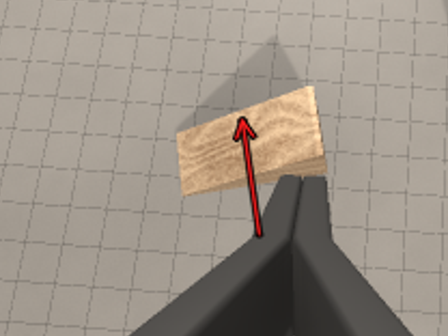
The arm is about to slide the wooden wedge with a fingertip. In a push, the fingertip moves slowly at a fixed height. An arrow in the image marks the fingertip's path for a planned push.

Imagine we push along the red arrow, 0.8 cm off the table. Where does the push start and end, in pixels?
From (259, 234) to (242, 120)

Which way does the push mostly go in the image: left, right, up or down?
up

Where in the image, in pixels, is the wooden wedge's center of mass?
(268, 143)

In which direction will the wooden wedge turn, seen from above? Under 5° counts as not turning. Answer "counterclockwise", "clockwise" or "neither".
clockwise
